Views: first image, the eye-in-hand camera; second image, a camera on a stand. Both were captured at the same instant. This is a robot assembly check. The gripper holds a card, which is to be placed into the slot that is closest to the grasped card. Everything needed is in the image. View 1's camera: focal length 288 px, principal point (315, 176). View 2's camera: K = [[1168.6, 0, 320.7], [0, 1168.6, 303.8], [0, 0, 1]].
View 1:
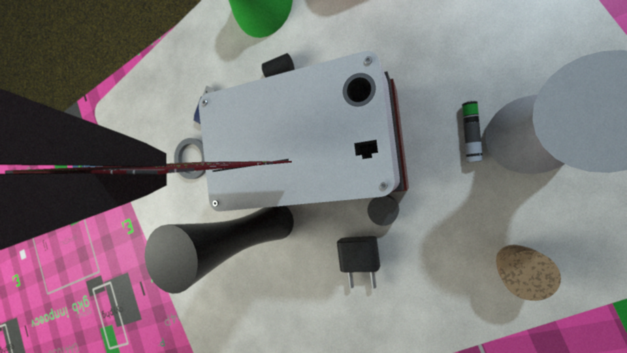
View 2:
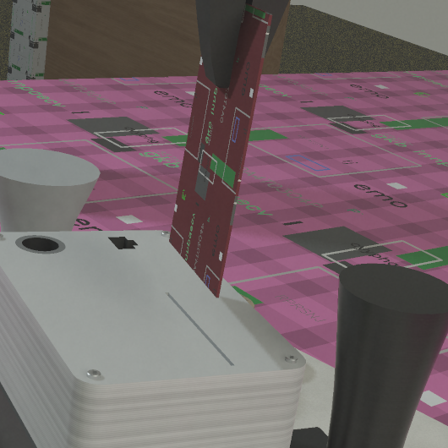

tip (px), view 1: (245, 162)
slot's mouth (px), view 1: (248, 165)
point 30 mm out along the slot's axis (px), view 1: (215, 165)
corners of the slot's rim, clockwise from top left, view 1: (213, 170), (286, 158), (287, 160), (213, 172)
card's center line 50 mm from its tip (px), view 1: (177, 166)
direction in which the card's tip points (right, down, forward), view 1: [0.28, -0.08, 0.96]
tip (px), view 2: (192, 268)
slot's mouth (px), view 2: (198, 327)
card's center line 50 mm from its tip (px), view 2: (219, 117)
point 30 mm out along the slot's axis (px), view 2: (211, 241)
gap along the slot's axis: 17 mm
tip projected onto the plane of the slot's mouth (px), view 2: (185, 315)
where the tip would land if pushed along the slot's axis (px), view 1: (261, 162)
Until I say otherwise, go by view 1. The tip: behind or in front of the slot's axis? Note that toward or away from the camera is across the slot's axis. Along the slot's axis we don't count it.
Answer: in front
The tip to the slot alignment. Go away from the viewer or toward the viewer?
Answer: away
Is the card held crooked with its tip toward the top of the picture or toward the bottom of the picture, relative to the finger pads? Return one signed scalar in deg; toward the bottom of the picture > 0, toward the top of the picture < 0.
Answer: -3
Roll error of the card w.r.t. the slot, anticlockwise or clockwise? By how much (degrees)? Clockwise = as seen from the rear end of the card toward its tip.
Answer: clockwise, 7°
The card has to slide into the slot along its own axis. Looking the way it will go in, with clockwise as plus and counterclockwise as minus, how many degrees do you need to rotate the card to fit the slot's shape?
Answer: -7°
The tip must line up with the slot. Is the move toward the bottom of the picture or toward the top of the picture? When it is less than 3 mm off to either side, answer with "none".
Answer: none
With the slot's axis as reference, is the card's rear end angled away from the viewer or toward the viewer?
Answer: toward
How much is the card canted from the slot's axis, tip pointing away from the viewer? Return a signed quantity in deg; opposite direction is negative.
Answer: 4
